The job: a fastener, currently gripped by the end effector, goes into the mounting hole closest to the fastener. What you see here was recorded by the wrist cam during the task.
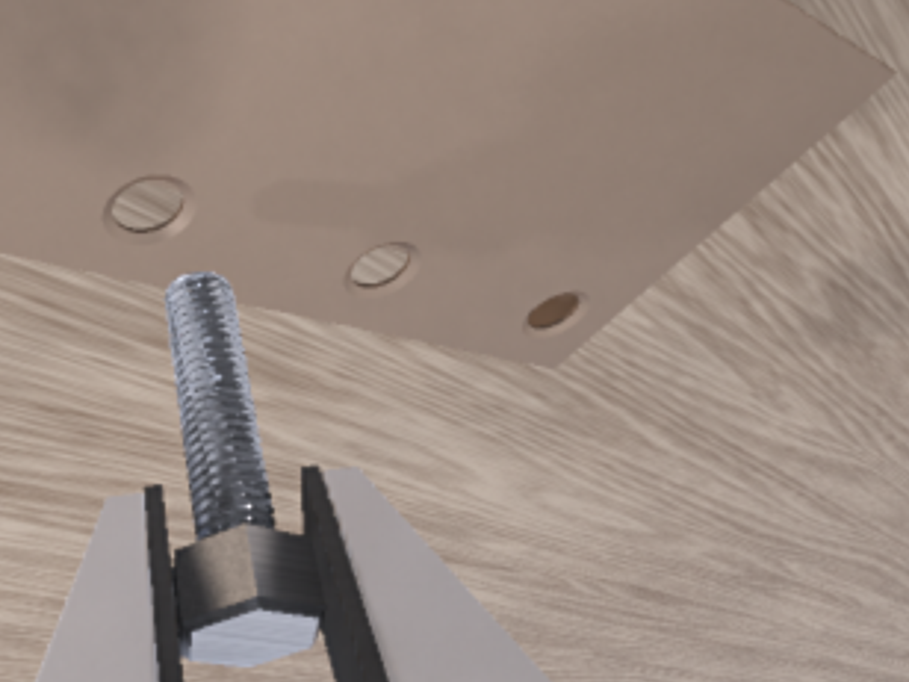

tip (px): (198, 292)
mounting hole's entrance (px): (149, 211)
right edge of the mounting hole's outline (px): (184, 200)
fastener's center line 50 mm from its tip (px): (252, 637)
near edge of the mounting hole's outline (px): (141, 186)
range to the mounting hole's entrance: 15.6 cm
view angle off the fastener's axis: 49.4 deg
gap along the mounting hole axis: 20.6 mm
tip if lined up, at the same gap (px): (180, 309)
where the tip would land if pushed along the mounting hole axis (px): (165, 194)
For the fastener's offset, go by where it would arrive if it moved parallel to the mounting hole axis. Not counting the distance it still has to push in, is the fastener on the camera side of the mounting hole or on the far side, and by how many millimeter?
On the camera side, 2.5 mm.
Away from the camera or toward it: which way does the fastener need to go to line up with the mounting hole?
away
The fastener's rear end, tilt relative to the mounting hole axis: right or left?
left
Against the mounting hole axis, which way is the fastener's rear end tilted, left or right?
left
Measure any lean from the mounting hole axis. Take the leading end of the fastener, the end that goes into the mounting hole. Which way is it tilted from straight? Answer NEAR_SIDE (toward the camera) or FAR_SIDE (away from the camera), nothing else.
FAR_SIDE
